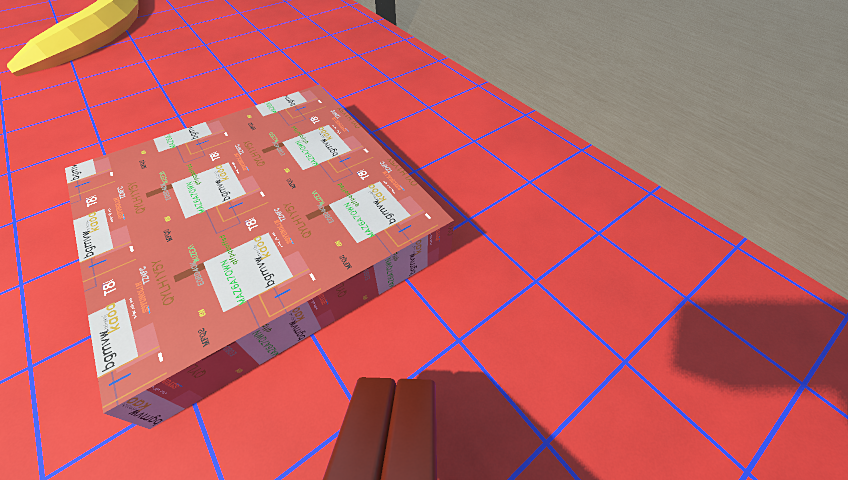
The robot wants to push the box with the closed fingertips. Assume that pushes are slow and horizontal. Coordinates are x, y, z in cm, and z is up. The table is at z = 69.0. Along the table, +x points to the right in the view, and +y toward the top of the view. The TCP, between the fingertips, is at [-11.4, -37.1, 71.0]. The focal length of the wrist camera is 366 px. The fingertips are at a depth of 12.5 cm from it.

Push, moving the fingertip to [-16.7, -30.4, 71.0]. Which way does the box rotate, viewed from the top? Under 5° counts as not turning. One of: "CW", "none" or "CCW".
none

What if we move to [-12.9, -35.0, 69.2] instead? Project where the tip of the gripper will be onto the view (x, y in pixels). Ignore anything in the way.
[365, 361]
